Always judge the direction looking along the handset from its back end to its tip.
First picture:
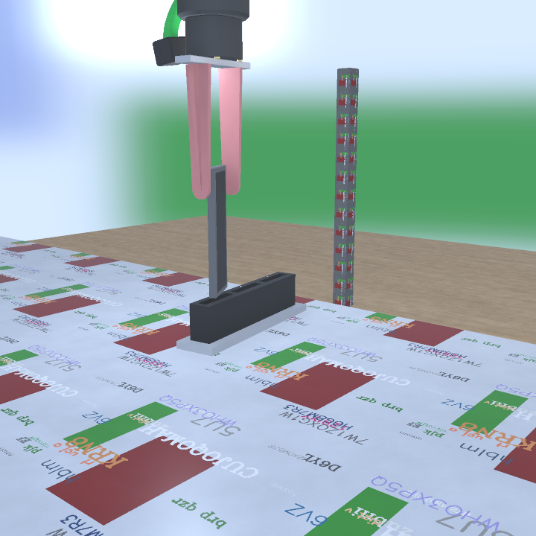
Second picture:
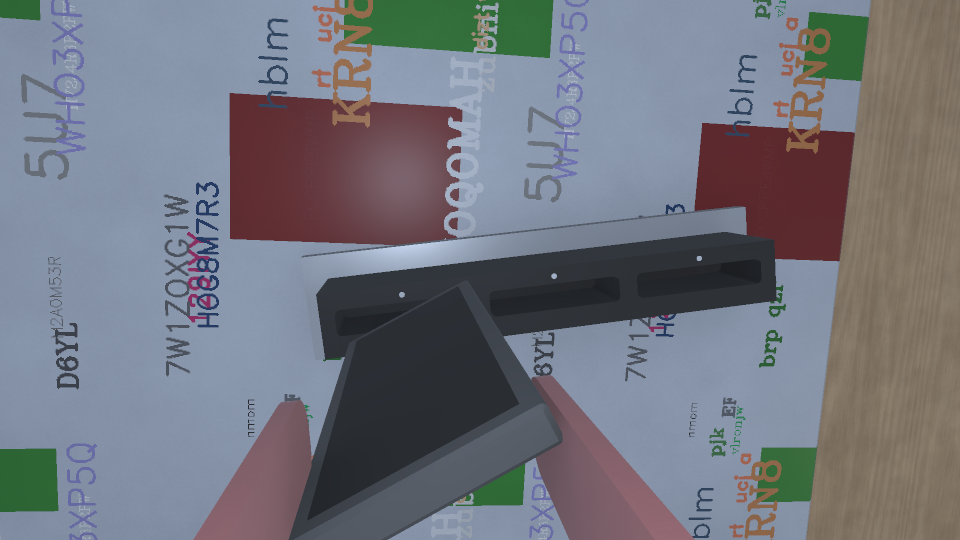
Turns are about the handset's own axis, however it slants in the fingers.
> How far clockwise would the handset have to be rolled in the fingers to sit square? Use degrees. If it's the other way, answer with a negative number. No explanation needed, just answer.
24
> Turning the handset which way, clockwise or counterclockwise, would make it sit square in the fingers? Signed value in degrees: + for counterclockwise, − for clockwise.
-24
